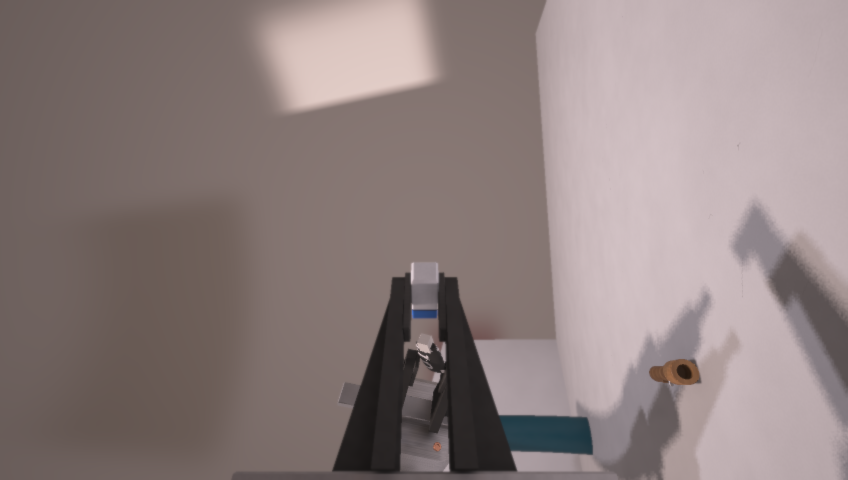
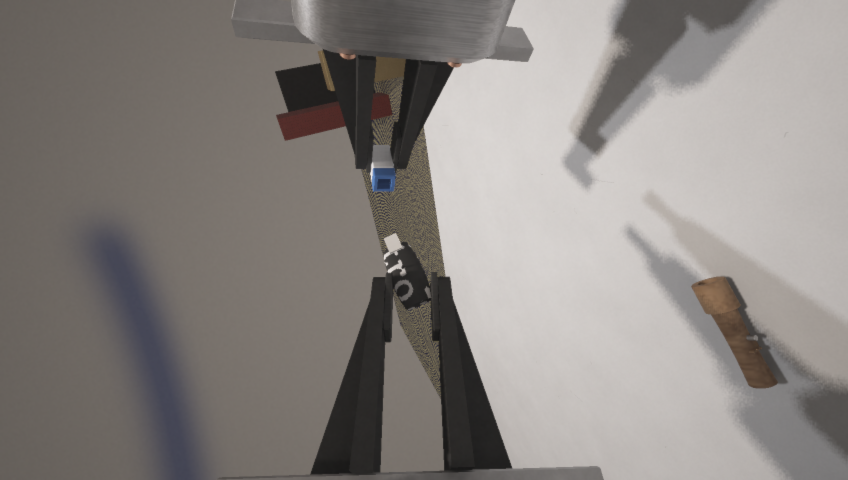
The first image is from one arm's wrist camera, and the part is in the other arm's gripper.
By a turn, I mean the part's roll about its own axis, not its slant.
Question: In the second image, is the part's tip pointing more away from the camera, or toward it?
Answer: away
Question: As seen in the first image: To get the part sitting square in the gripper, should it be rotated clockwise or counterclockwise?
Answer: counterclockwise
